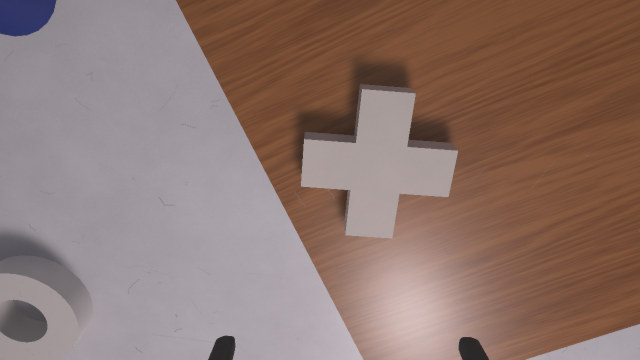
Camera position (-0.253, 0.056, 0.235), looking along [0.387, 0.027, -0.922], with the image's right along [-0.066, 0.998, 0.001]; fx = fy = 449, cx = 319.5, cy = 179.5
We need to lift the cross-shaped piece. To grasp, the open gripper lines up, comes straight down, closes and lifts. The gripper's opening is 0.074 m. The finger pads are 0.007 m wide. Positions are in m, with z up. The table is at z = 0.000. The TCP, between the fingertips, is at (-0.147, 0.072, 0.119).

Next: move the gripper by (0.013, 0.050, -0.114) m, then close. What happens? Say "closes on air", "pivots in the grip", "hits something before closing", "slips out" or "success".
hits something before closing
